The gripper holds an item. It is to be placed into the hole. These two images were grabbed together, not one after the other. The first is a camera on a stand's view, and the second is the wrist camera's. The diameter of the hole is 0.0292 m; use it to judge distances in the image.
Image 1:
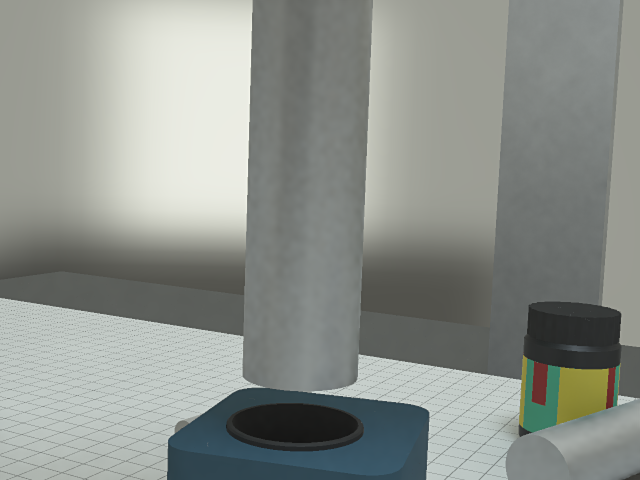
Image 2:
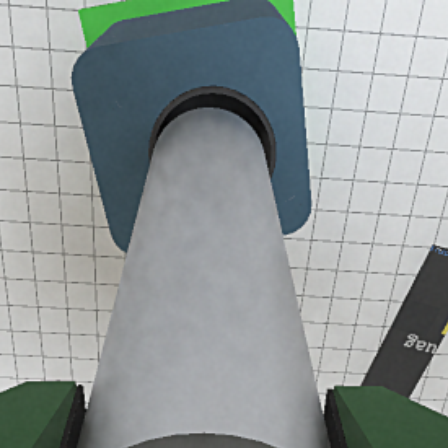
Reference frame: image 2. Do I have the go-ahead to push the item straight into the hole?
Yes. It's lined up and straight, so guide it straight in.
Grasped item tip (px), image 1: [300, 375]
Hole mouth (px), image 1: [295, 422]
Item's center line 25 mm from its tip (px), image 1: [303, 268]
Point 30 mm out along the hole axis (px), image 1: [300, 293]
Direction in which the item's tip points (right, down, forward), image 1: [-0.04, 0.99, 0.10]
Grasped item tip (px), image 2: [208, 167]
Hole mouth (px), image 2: [212, 156]
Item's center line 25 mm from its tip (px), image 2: [208, 204]
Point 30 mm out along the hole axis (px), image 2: [212, 196]
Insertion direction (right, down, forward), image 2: [-0.01, -0.57, 0.82]
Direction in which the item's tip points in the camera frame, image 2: [-0.01, -0.57, 0.82]
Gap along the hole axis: 10.8 mm
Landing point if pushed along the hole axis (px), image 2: [209, 154]
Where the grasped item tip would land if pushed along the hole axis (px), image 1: [298, 421]
